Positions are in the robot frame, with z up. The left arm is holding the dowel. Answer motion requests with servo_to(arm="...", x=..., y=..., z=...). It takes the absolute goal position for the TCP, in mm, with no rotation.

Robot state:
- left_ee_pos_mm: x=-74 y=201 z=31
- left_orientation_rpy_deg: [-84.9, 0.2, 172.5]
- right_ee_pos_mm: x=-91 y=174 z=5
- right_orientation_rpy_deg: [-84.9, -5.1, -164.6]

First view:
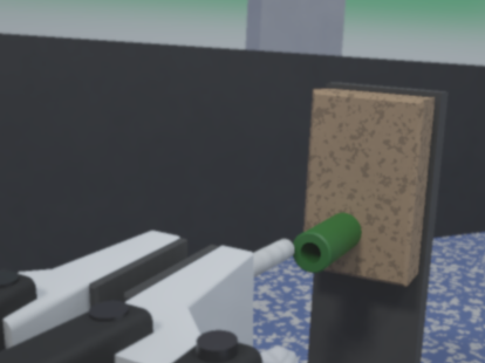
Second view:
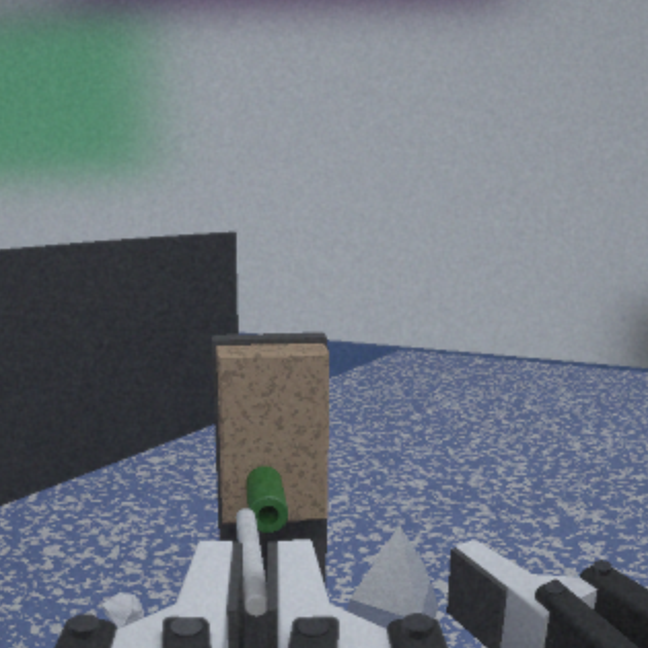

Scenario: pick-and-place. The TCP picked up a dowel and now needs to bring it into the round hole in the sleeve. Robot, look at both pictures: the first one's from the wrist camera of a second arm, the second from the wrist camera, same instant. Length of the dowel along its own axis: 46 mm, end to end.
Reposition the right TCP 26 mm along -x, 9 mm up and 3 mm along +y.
servo_to(arm="right", x=-117, y=177, z=14)
